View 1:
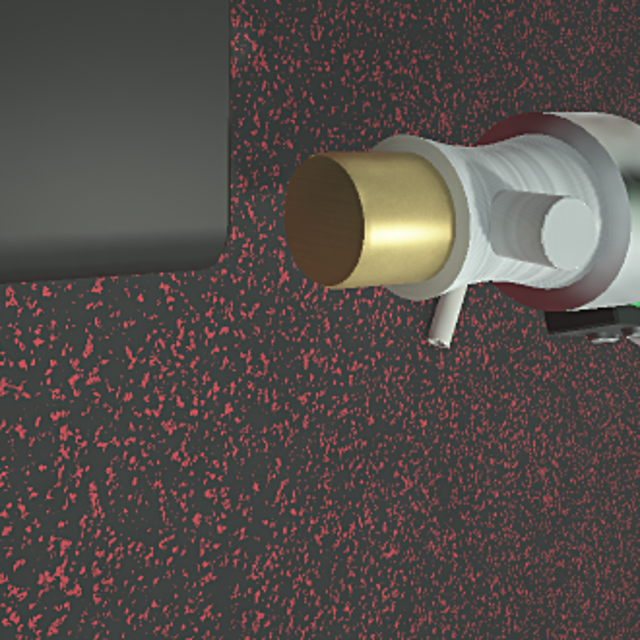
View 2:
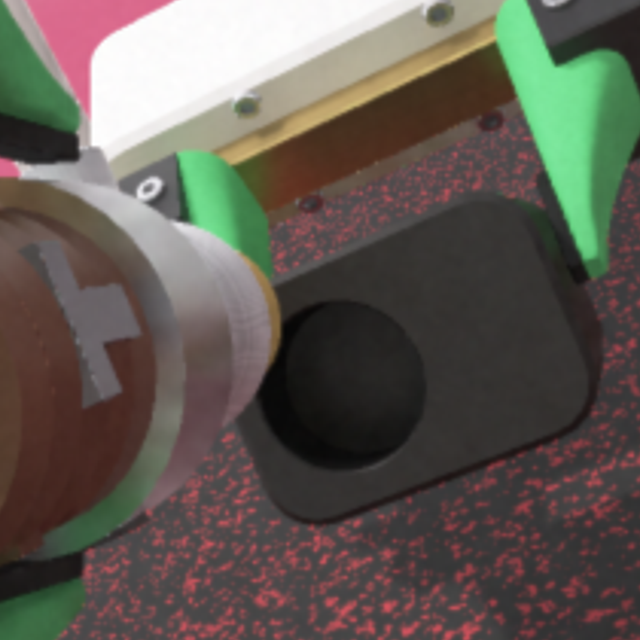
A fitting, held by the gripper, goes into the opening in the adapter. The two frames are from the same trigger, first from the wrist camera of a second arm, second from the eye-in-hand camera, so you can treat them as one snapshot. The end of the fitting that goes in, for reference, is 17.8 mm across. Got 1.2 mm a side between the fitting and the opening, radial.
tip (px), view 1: (321, 220)
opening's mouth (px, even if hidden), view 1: (177, 156)
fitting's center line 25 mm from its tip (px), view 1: (469, 213)
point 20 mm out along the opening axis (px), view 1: (299, 154)
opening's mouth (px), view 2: (339, 387)
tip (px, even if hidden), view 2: (204, 322)
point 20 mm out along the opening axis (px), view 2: (300, 410)
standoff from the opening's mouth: 14 mm
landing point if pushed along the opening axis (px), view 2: (241, 314)
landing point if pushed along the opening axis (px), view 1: (224, 225)
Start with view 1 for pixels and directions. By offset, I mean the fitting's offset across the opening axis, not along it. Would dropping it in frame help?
No
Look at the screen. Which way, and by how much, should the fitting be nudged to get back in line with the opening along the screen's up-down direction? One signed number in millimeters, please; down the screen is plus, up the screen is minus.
-9 mm
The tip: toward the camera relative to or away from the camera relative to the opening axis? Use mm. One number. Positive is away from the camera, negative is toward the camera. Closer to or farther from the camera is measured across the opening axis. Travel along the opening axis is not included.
-12
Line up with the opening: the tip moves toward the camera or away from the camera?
away
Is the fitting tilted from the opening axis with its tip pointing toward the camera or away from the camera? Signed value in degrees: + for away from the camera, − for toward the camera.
0
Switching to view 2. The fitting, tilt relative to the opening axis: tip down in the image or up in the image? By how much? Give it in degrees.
0°
